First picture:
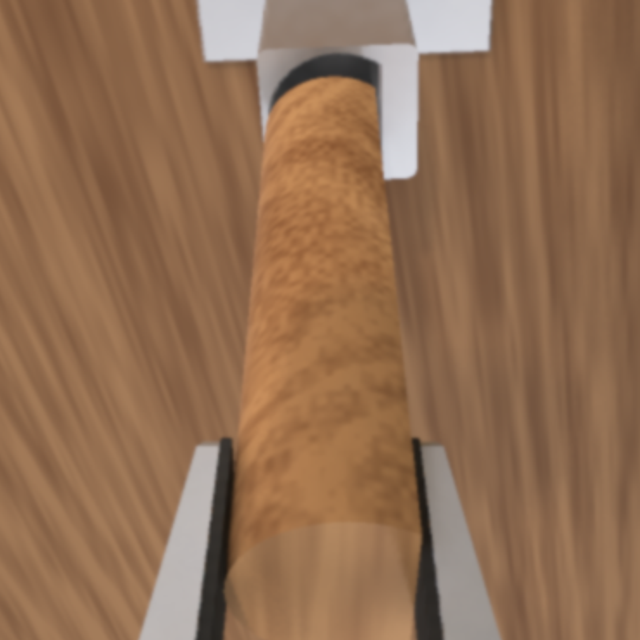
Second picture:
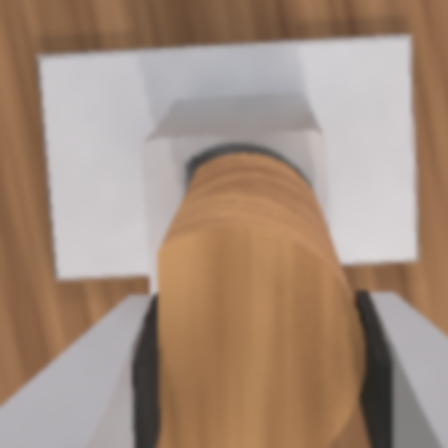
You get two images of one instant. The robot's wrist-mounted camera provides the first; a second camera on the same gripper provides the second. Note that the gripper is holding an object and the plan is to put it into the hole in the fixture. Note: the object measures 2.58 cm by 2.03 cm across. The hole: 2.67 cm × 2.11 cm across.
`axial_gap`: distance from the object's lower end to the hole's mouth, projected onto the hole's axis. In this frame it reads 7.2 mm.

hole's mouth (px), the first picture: (339, 116)
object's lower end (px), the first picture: (333, 136)
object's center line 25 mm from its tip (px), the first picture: (336, 222)
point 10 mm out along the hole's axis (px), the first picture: (340, 144)
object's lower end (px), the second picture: (244, 233)
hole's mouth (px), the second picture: (237, 225)
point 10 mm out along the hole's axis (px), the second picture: (236, 237)
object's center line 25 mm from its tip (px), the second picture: (242, 258)
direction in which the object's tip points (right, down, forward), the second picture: [0.01, -0.14, 0.99]
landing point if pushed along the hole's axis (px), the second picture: (244, 225)
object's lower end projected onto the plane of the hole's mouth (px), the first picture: (333, 116)
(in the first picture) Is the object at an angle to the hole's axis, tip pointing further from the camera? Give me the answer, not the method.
no
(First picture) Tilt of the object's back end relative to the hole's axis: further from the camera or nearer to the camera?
further
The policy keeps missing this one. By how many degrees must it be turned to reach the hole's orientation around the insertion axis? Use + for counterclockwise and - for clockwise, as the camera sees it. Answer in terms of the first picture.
2°
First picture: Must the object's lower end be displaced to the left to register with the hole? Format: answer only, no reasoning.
no
